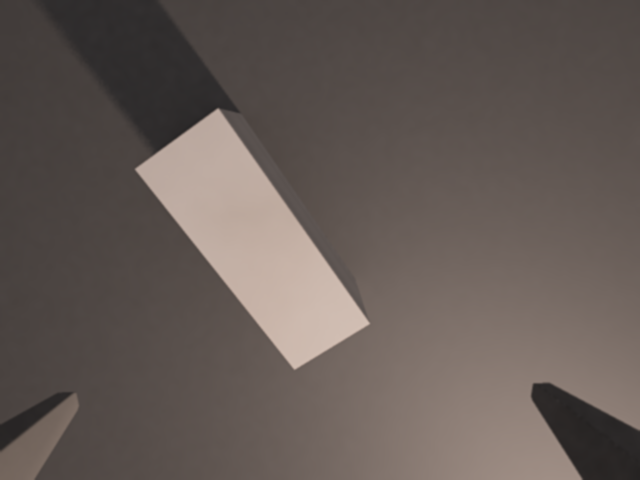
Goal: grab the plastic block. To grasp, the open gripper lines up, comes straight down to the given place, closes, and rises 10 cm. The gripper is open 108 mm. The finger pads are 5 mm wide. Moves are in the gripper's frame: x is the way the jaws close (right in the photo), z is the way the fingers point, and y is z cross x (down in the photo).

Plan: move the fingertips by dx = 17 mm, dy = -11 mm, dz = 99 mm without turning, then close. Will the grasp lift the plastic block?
No
